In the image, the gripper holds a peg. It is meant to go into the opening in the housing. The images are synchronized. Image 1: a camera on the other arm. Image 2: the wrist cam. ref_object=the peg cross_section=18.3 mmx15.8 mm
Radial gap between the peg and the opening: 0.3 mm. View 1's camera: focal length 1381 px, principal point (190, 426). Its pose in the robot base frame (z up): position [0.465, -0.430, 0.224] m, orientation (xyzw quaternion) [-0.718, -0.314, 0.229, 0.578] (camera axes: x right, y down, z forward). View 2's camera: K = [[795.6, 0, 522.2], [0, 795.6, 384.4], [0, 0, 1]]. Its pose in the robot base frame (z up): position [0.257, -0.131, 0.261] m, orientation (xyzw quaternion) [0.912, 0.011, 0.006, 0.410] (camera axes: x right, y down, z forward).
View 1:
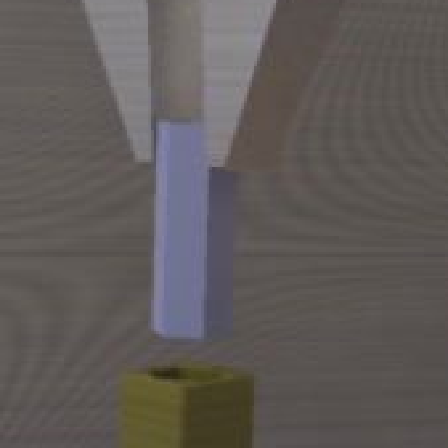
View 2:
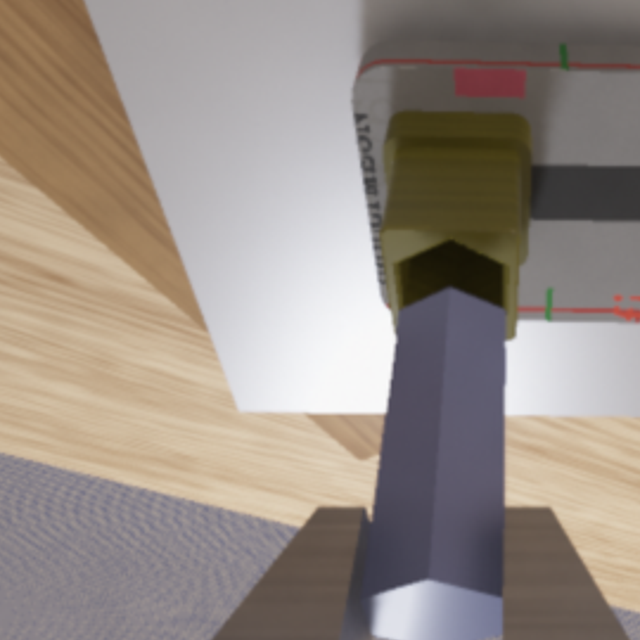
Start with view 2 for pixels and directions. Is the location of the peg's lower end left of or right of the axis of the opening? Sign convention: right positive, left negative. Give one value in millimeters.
0.8
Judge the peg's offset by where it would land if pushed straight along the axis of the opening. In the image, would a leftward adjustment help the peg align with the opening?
Yes
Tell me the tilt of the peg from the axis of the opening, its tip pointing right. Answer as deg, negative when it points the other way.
-1
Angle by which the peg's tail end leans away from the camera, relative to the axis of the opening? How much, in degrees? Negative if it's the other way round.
1
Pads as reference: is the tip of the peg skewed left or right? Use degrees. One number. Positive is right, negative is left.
-1
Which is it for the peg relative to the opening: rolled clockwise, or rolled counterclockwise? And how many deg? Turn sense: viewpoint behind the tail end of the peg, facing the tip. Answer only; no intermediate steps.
1° counterclockwise
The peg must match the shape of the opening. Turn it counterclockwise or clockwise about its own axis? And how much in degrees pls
1° clockwise
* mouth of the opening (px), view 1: (188, 372)
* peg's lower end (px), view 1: (191, 331)
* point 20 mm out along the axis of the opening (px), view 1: (191, 284)
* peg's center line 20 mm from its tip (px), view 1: (194, 241)
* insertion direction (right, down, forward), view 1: [-0.03, 0.97, 0.23]
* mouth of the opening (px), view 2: (452, 289)
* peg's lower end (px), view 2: (454, 332)
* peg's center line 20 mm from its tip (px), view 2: (447, 438)
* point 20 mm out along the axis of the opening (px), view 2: (444, 383)
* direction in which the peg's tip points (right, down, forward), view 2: [-0.01, -0.76, 0.65]
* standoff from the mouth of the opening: 9.5 mm
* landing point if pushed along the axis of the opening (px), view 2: (457, 290)
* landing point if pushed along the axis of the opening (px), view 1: (190, 373)
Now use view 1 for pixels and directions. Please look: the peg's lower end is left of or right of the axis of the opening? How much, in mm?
0.4 mm right
